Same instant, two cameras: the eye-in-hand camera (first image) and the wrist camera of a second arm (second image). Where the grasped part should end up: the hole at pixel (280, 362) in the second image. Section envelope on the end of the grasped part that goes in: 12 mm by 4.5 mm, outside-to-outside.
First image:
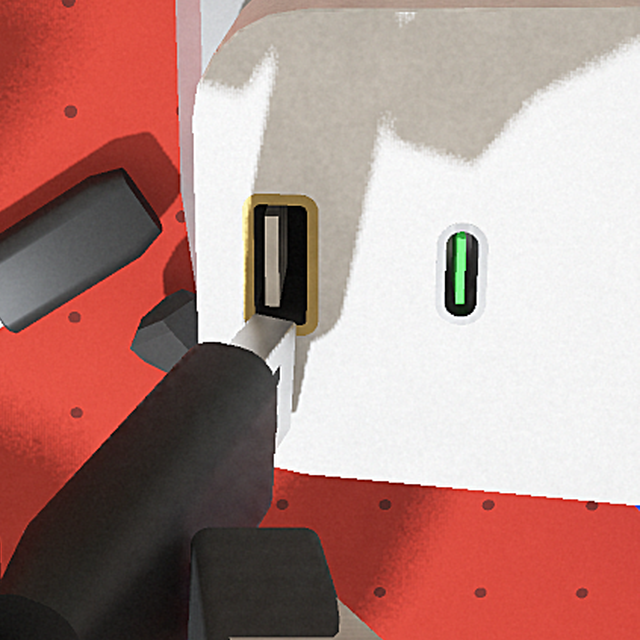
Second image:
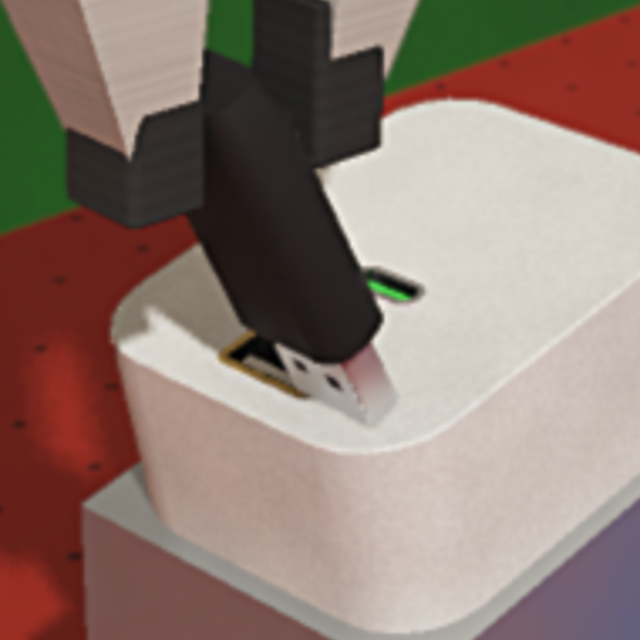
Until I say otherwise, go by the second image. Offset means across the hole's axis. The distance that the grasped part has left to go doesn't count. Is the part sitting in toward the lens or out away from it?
in

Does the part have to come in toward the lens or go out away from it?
out

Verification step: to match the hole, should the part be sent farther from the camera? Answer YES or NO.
YES

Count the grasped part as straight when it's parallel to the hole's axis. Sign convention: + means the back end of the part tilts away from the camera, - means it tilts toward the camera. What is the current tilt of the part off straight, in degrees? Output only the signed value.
-8

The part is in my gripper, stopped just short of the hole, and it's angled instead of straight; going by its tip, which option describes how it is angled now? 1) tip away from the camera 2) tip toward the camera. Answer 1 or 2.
1

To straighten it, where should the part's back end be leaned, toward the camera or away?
It should be leaned away from the camera.

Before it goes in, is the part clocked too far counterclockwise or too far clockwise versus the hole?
clockwise

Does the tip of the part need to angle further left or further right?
Further left

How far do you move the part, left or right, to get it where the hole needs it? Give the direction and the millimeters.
6 mm left

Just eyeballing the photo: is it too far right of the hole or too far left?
It's too far right.

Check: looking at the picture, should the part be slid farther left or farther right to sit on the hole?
Farther left
